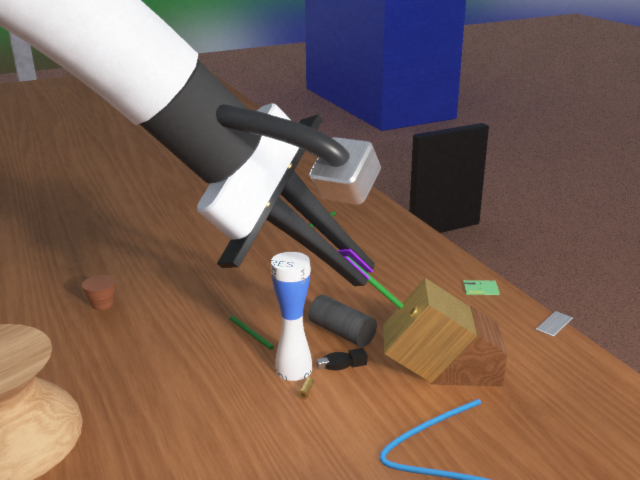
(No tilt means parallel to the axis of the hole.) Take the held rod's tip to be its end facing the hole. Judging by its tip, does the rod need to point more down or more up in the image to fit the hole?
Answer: up
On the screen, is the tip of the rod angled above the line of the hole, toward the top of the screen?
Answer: No
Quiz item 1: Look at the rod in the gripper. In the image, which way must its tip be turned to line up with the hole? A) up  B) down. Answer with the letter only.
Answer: A
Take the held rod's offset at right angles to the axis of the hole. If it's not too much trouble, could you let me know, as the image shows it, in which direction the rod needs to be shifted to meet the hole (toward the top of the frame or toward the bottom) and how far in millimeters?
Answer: Toward the top of the frame, 2 mm
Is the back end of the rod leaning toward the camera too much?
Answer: Yes
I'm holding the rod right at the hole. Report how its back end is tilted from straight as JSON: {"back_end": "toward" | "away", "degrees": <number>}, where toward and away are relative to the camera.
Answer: {"back_end": "toward", "degrees": 9}
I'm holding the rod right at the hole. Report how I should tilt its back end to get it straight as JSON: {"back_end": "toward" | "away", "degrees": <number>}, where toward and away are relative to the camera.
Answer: {"back_end": "away", "degrees": 9}
